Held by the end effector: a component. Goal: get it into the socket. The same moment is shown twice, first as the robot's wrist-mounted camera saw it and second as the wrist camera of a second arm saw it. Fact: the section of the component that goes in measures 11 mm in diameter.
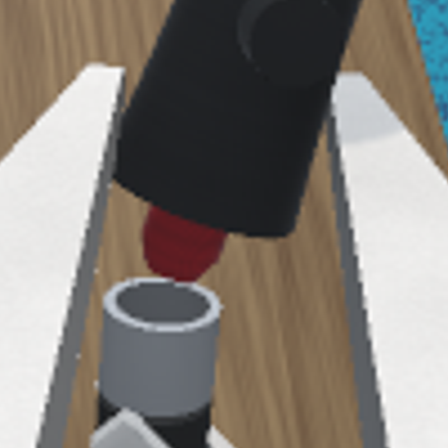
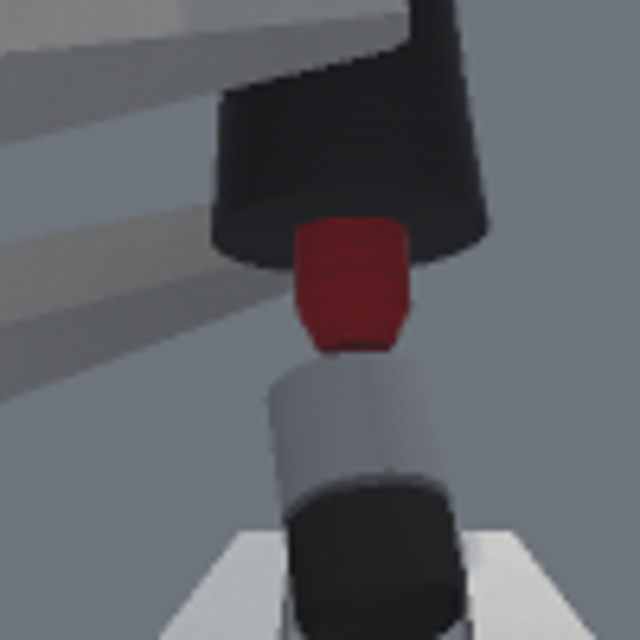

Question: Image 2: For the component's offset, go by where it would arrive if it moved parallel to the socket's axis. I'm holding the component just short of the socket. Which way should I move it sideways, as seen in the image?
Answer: Left.
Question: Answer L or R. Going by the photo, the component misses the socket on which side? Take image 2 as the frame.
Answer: R
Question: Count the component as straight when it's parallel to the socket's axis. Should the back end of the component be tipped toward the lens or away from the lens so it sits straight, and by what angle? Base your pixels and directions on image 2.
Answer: Away from the lens, 15°
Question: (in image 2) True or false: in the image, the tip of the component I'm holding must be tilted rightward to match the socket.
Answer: True
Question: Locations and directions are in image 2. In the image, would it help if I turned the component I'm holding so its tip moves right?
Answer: Yes
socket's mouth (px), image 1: (162, 302)
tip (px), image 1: (170, 270)
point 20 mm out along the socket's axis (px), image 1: (173, 161)
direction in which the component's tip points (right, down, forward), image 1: [-0.33, 0.93, 0.16]
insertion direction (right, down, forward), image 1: [-0.08, 0.96, 0.27]
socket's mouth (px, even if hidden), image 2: (348, 392)
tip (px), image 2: (355, 348)
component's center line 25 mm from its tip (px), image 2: (343, 100)
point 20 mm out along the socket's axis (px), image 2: (321, 215)
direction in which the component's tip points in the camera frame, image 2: [0.05, 0.98, -0.20]
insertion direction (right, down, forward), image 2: [0.14, 0.89, -0.44]
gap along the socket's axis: 4.1 mm
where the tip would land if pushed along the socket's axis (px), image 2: (361, 386)
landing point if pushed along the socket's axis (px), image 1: (168, 298)
